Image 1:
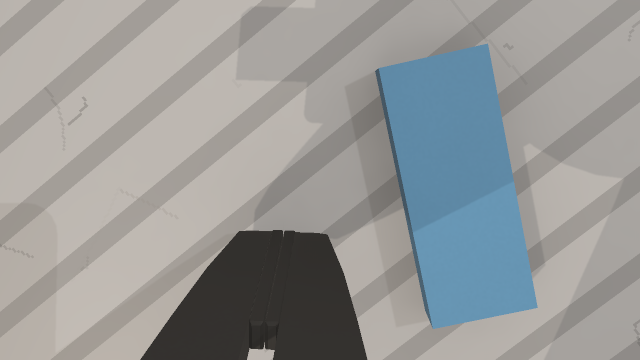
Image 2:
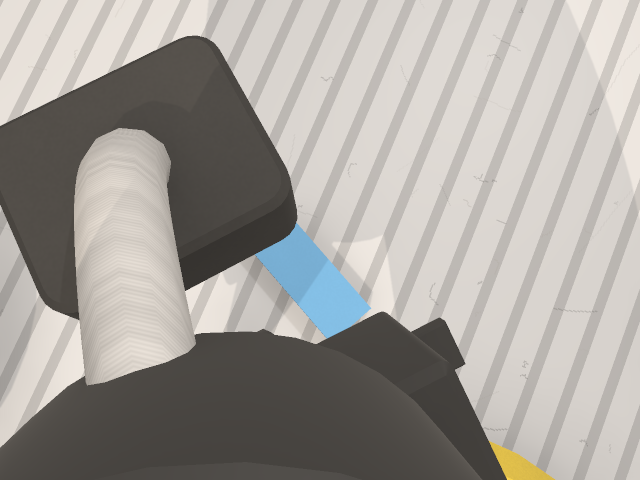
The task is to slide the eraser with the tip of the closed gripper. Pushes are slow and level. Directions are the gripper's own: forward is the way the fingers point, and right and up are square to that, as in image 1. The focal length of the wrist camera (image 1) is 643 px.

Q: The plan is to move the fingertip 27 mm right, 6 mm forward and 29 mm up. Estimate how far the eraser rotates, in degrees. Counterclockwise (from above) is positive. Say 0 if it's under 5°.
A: -31

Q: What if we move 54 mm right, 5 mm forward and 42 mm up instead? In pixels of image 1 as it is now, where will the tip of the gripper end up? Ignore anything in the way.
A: (571, 39)

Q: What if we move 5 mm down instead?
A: (283, 261)
